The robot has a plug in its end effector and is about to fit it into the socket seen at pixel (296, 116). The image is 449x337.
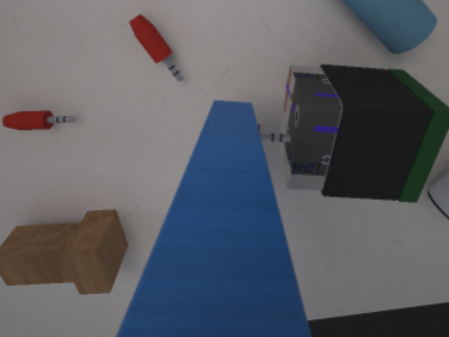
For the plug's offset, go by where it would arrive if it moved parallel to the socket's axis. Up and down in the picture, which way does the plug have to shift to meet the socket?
Up
